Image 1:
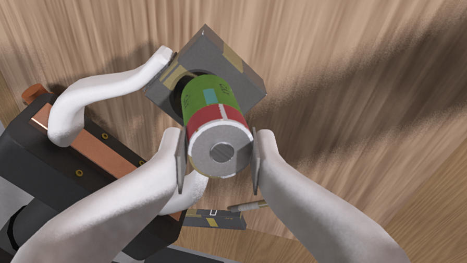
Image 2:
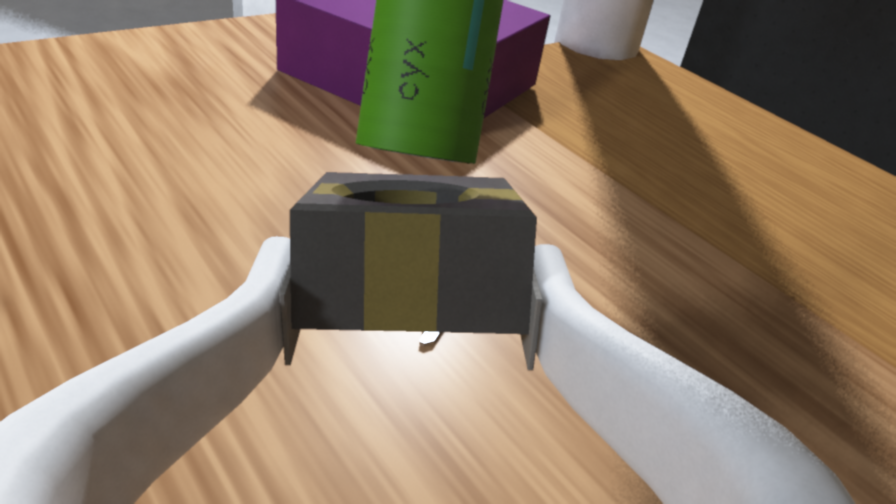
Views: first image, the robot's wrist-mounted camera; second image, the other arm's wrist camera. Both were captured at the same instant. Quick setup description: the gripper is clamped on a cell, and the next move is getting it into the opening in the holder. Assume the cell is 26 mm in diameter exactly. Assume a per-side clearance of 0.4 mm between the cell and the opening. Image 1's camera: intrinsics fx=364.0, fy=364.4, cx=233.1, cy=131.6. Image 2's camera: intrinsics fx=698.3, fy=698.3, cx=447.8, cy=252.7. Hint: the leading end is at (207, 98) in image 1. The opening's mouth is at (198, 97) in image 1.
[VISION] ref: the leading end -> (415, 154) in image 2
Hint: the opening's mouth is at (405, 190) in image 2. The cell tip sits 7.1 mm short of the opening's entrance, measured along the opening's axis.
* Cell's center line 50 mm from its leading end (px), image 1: (222, 151)
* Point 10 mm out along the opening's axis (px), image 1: (197, 105)
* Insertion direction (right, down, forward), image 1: [-0.02, -0.46, 0.89]
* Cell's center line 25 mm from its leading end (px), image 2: (434, 35)
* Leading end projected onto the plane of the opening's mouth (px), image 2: (414, 187)
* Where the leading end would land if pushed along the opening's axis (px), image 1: (207, 93)

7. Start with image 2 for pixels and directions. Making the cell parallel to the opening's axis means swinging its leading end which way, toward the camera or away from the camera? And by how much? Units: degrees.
Away, 4.9 degrees

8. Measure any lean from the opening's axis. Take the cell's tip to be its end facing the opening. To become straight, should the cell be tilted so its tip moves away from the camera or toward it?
It should be tilted so its tip moves away from the camera.

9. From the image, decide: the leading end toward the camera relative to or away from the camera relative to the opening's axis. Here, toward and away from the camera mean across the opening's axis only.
Away

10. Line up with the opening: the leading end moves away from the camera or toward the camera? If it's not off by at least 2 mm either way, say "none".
Toward

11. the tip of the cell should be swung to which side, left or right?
right

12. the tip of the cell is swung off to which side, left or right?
left

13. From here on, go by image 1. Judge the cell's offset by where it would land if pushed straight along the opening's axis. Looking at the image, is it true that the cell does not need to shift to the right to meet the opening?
Yes

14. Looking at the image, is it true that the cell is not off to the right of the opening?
No
